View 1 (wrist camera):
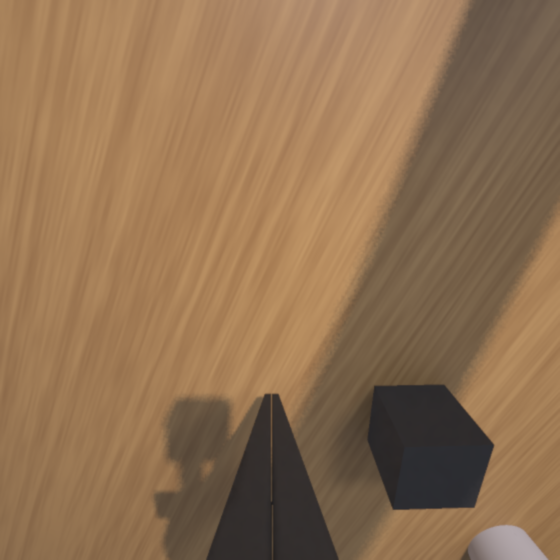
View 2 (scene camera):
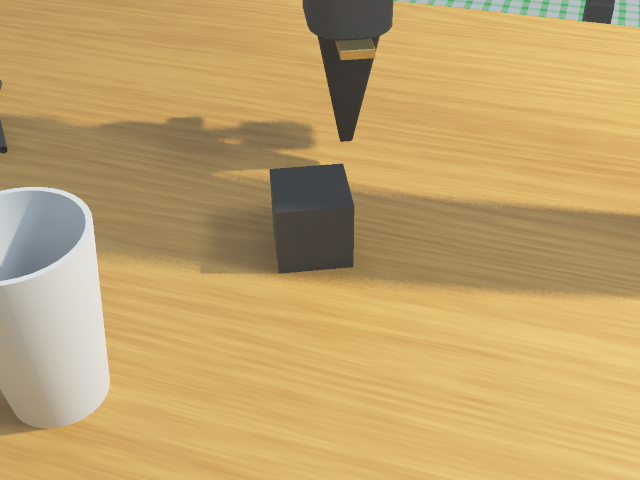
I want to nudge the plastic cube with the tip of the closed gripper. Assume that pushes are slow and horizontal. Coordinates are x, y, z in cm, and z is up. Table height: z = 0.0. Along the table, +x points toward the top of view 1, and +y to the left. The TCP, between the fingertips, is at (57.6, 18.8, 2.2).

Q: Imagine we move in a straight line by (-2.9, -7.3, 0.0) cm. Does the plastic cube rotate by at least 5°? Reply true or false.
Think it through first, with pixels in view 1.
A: The push goes from (271, 398) to (395, 435).
In view 1, it goes mostly right.
The center of mass is at (420, 442).
The push's line passes through the center of mass.
Pushing right, through the center of mass, slides it with almost no turn.
Answer: false
